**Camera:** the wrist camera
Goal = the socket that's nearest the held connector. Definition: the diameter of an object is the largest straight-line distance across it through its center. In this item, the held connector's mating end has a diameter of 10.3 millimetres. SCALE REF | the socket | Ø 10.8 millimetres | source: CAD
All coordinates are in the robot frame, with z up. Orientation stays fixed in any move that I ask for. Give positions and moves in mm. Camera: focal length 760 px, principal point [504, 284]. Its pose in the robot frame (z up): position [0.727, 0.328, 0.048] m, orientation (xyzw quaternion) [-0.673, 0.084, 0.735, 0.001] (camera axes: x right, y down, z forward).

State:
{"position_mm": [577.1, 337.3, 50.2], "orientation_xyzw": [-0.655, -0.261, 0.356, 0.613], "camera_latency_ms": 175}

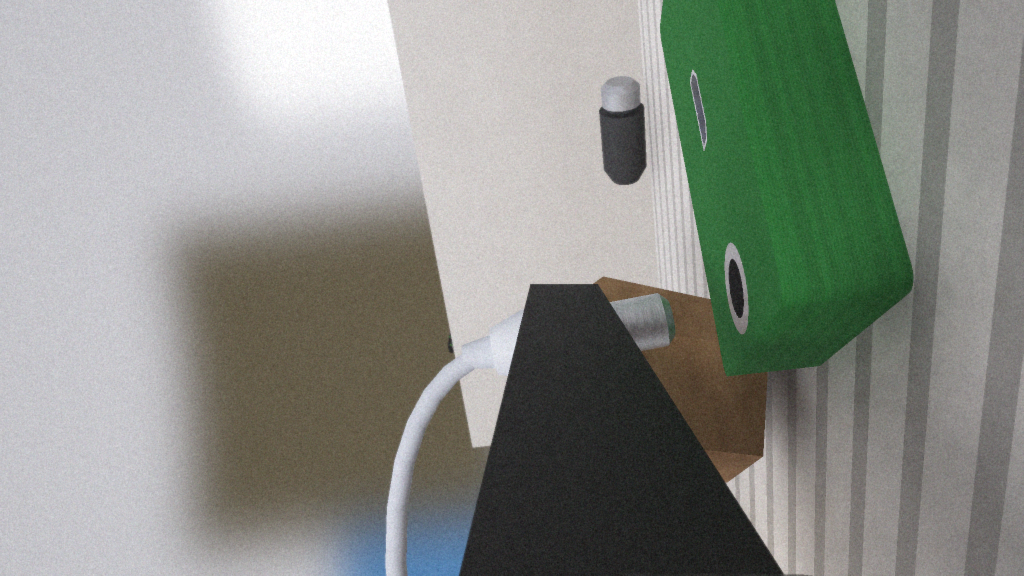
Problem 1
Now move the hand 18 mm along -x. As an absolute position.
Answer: [559.1, 337.3, 50.2]
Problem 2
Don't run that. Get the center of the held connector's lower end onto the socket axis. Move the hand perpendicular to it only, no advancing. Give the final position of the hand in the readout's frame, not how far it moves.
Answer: [585.8, 340.7, 50.2]
